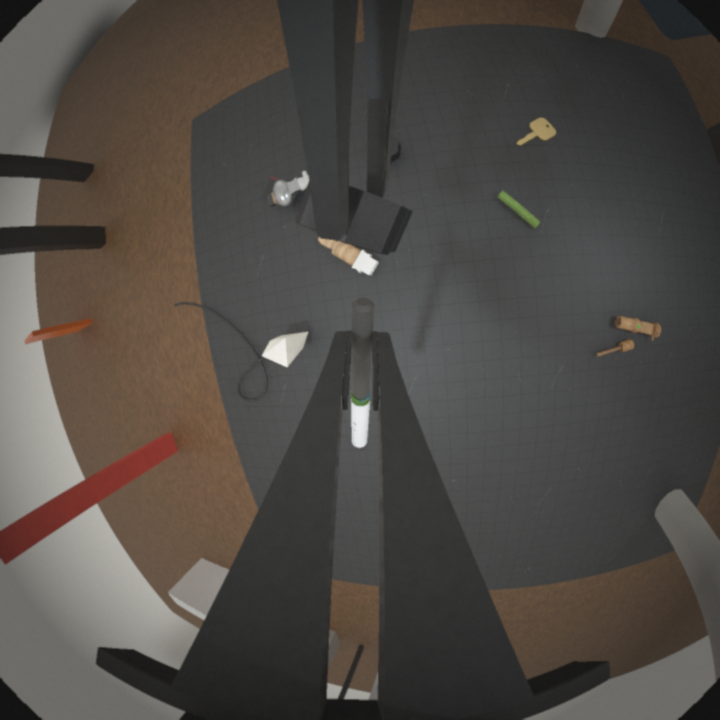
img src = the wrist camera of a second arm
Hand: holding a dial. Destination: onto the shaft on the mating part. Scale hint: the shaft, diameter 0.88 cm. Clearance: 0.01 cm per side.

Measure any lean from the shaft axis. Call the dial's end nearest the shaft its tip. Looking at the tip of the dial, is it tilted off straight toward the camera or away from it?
Toward

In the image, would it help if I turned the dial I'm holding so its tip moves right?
Yes

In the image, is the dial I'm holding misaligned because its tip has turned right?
No

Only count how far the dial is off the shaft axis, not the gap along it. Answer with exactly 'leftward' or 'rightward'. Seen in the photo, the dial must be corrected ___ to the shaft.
rightward
